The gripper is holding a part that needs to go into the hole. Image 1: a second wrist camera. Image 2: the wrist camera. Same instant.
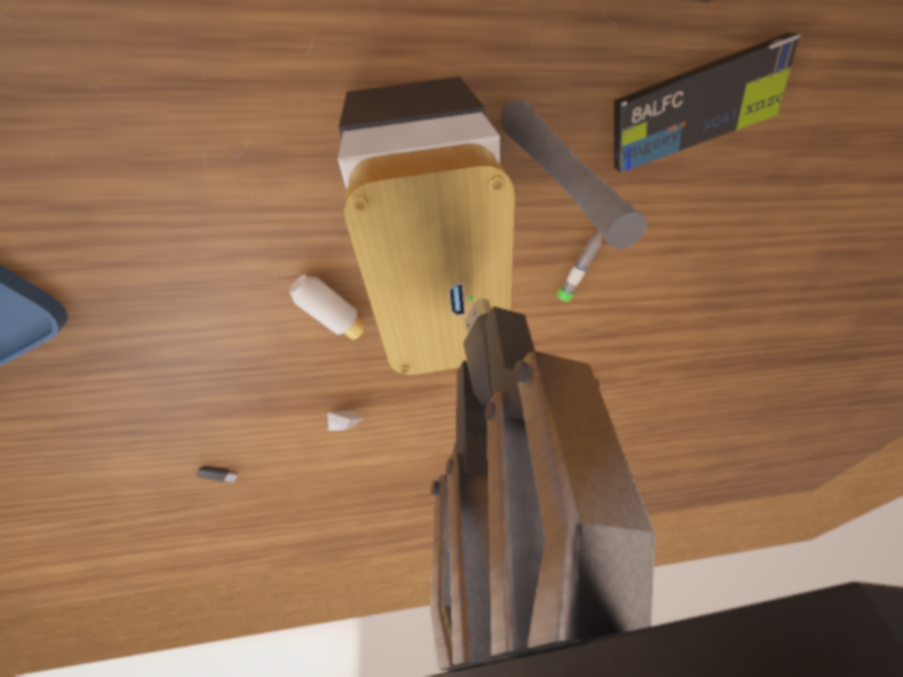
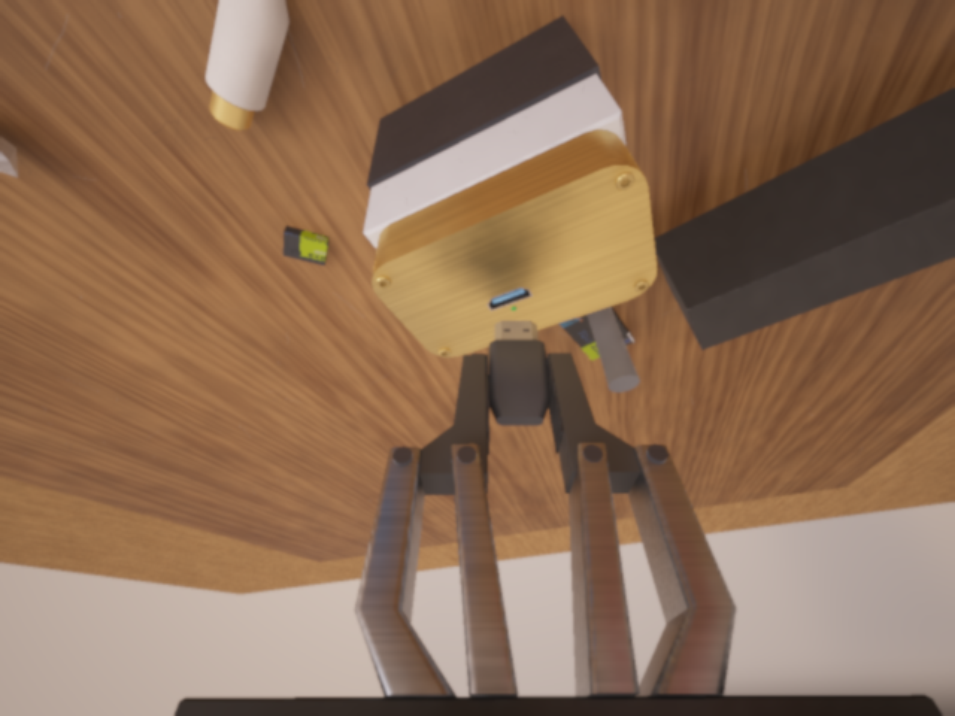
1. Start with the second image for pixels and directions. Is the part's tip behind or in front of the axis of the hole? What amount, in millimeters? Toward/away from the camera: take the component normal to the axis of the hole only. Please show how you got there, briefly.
The second image: tip at [515, 324], hole at [508, 298]
The first image: tip at [474, 312], hole at [457, 300]
Let g be the gap along the axis, d the offset away from the second image's camera, and s the offset to the right in the second image
s ≈ 1.0 mm
In the second image it looks 9.0 mm out along the axis: 0.71 g + 0.71 d = 9.0
In the first image it looks 5.1 mm across the axis (right is positive): 0.93 d + 0.36 s = 5.1
Solving: g = 7.6 mm, d = 5.1 mm
Answer: 5.1 mm behind
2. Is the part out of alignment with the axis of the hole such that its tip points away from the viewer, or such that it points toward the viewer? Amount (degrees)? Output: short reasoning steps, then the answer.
Tip at [515, 324]
30 mm back along its center line: [519, 404]
If it were straight, that would be at [528, 402]
The difference has a component of 1.1 px away from the viewer
At about 1.75 px/mm, that's 1.1 / 1.75 = 0.6 mm
Its tail end leans asin(0.6 / 30) = 1° that way, so its tip points toward the viewer
Answer: 1° toward
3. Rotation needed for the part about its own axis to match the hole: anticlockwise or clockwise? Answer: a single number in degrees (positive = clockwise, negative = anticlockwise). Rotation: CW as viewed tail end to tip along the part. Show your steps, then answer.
Across its tip, its midline runs from [494, 324] to [536, 325]
Matched to the hole, that would run from [496, 329] to [536, 319]
So it's rolled about 24° clockwise
Answer: -24
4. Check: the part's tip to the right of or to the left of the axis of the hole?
right
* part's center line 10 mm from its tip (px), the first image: [480, 332]
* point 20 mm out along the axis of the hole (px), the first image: [466, 337]
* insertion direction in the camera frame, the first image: [-0.15, -0.69, 0.71]
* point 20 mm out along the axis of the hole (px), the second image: [515, 344]
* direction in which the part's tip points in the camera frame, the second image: [0.02, -0.82, 0.58]
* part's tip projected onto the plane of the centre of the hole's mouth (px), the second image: [513, 308]
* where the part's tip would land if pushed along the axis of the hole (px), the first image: [471, 298]
